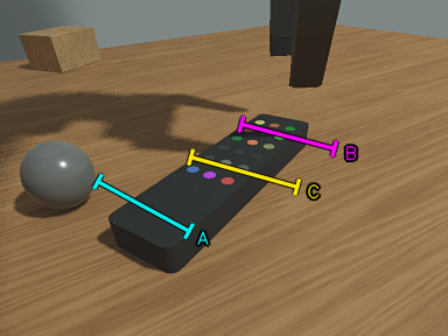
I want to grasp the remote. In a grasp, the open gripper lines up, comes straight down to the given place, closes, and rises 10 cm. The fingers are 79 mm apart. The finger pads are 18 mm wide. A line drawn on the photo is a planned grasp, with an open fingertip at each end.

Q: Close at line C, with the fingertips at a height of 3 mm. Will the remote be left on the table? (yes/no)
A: no
